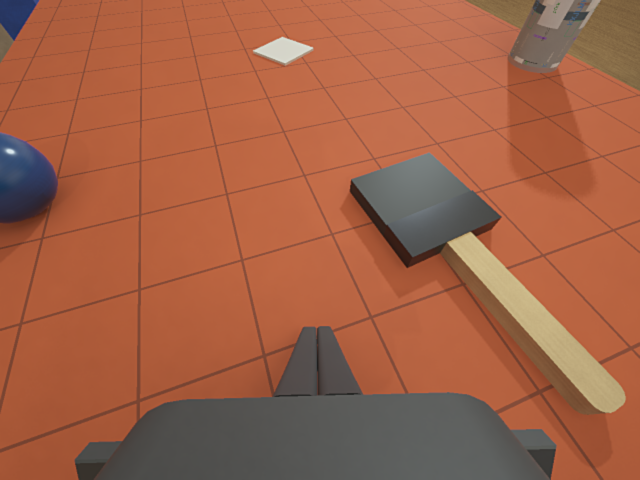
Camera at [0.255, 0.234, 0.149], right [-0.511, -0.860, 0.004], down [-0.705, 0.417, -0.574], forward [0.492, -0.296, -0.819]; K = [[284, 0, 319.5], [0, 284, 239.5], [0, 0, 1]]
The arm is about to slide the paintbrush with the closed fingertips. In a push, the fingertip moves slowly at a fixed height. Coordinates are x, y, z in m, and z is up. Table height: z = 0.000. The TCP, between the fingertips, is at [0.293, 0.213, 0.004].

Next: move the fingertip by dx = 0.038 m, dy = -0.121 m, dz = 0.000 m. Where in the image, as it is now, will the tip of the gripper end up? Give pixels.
[438, 197]

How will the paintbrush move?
It slides, and turns clockwise by about 30° (seen from above).
